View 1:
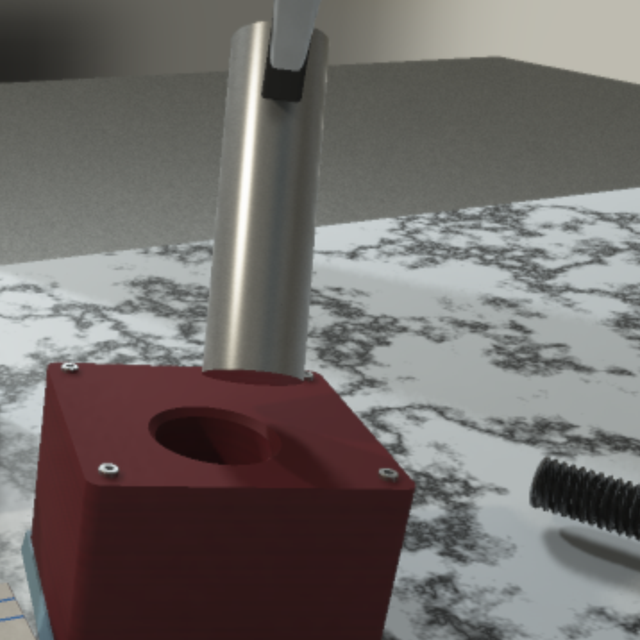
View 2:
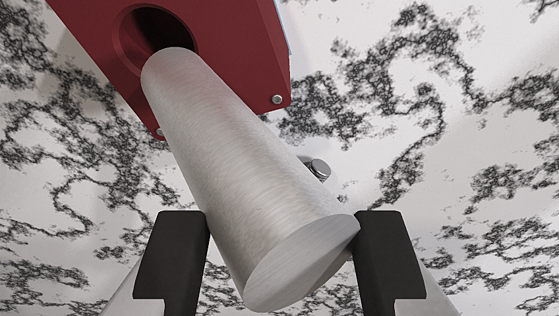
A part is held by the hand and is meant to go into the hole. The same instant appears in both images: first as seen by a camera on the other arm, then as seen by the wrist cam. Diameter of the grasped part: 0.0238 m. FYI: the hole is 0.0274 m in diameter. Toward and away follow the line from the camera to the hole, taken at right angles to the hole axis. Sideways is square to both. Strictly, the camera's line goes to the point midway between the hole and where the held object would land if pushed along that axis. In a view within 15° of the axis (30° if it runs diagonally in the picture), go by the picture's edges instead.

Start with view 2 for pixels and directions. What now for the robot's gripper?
Tilt the part's back end 20 degrees left and 22 degrees farther from the camera, pivoting on its tip. Move the part 11.2 mm left. Then guide it straight in.
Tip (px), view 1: (252, 377)
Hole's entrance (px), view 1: (214, 434)
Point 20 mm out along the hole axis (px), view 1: (226, 354)
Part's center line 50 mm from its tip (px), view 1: (269, 173)
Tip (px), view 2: (176, 80)
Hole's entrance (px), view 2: (156, 48)
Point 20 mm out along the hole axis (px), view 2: (137, 74)
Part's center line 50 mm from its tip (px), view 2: (230, 157)
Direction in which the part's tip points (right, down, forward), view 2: [-0.49, -0.55, 0.67]
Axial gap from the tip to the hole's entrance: 11.9 mm
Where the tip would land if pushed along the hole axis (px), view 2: (184, 65)
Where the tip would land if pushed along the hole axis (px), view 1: (245, 423)
